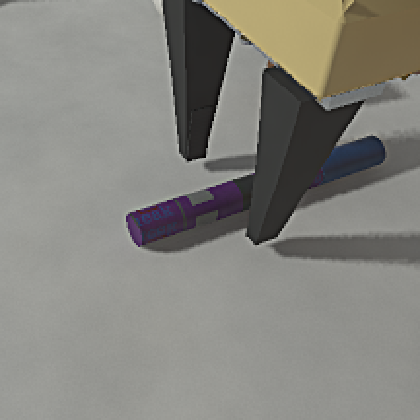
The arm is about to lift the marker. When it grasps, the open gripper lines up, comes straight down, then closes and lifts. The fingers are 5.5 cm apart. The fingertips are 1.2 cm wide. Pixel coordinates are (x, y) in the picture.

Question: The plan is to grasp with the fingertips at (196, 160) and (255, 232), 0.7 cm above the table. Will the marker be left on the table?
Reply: No
